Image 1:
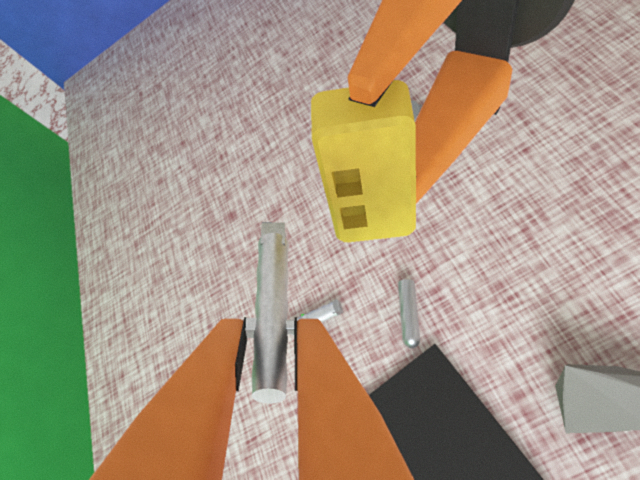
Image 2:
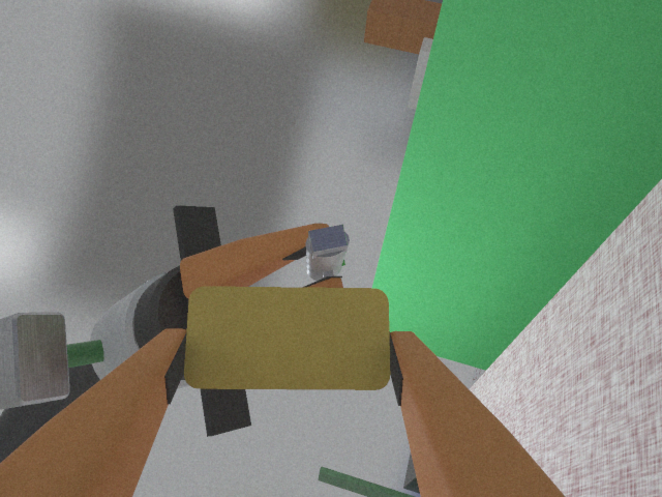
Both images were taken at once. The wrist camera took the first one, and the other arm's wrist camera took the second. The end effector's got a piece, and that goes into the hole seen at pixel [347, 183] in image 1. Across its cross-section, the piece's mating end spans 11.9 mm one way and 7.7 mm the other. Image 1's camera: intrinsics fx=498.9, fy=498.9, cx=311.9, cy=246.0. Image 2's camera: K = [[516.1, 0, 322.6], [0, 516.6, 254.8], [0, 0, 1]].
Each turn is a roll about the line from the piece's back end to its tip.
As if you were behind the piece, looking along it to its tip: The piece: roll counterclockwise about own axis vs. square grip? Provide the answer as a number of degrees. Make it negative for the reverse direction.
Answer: 0
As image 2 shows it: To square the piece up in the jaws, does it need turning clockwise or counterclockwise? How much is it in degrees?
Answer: 0 degrees
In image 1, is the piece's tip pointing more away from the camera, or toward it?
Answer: Away
